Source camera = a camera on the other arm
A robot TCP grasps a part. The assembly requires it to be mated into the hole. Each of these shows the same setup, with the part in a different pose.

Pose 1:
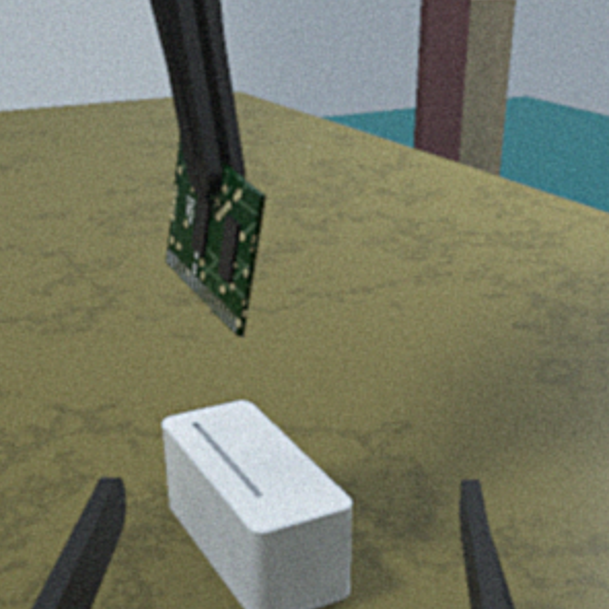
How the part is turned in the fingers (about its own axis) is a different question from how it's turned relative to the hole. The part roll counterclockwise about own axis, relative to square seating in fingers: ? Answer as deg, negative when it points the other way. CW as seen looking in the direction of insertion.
-3

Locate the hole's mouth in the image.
(225, 457)

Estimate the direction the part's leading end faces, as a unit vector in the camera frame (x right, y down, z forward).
[-0.21, 0.84, 0.50]

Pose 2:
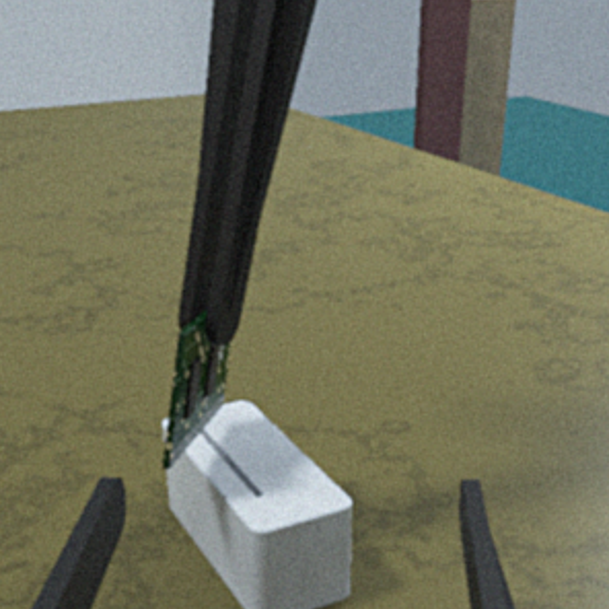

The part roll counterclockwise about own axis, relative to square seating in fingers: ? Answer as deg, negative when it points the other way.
13

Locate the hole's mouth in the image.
(225, 457)

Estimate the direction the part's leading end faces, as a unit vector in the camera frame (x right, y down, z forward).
[-0.20, 0.89, 0.41]

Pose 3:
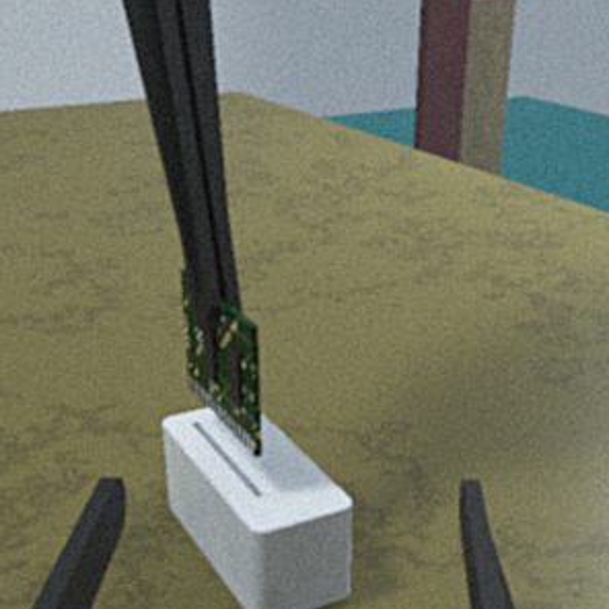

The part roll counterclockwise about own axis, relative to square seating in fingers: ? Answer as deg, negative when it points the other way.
0

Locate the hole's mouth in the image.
(225, 457)

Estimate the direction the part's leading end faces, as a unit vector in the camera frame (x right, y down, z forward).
[-0.03, 0.86, 0.50]

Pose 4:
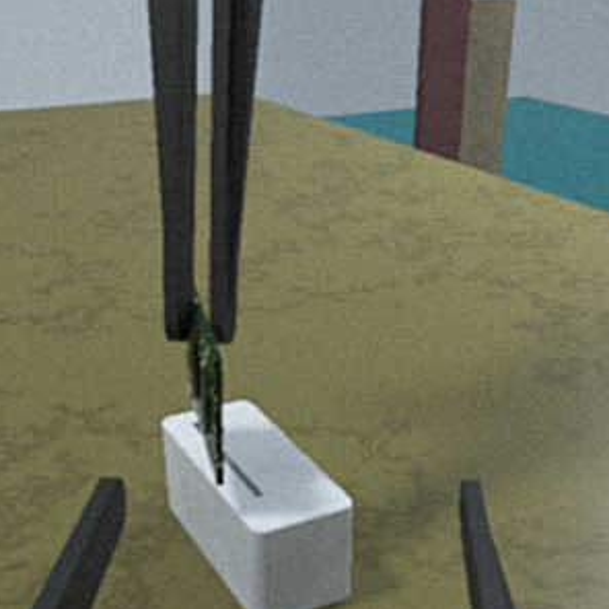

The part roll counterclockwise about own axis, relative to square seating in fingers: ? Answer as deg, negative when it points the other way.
26

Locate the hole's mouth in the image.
(225, 457)

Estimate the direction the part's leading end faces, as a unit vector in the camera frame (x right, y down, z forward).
[-0.08, 0.81, 0.58]

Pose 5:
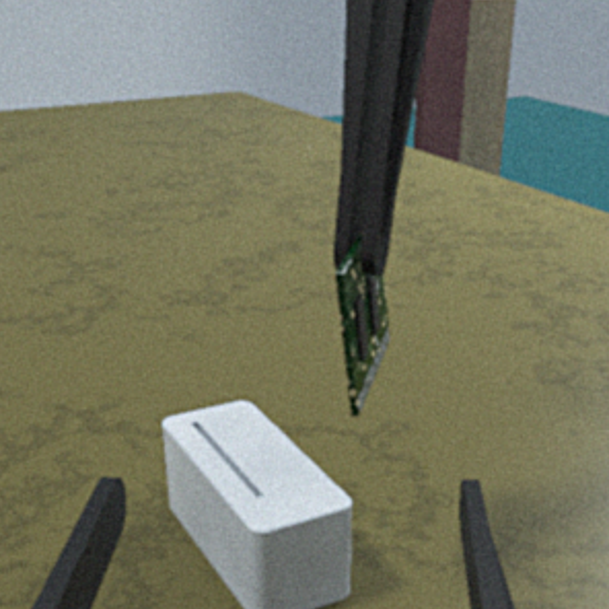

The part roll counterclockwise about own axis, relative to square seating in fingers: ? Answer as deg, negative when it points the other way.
7

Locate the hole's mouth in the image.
(225, 457)

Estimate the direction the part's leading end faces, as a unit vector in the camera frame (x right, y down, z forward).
[0.09, 0.86, 0.50]
